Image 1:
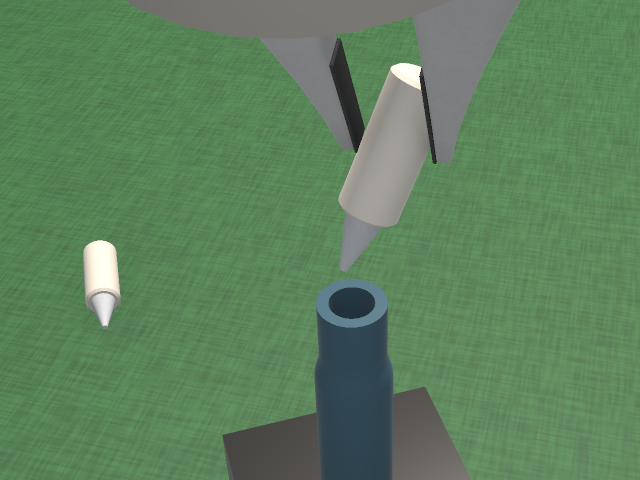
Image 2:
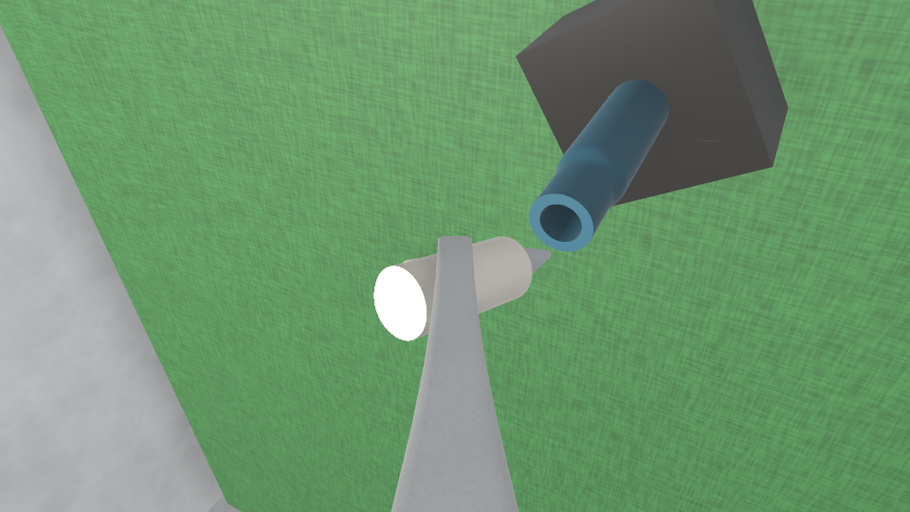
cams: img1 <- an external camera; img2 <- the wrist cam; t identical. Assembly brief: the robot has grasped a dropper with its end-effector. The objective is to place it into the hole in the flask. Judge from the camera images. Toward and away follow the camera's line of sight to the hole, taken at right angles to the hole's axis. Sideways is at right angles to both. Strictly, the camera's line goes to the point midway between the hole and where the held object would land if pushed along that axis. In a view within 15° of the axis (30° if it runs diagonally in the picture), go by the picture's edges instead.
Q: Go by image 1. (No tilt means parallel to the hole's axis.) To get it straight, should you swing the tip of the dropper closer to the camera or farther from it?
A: farther
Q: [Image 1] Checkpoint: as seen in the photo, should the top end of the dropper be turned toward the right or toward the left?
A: left
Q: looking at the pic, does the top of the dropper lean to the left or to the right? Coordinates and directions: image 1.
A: right
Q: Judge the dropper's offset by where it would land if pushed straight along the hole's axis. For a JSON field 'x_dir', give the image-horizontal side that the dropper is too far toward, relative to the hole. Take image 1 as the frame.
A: left
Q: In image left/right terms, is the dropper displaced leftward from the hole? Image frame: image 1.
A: Yes
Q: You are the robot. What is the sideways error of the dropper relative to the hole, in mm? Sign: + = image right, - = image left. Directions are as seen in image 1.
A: -1.9 mm
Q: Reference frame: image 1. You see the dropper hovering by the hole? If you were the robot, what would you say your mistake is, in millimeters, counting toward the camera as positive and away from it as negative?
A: +0.6 mm
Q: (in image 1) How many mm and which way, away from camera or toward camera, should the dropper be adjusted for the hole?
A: 0.6 mm away from the camera.
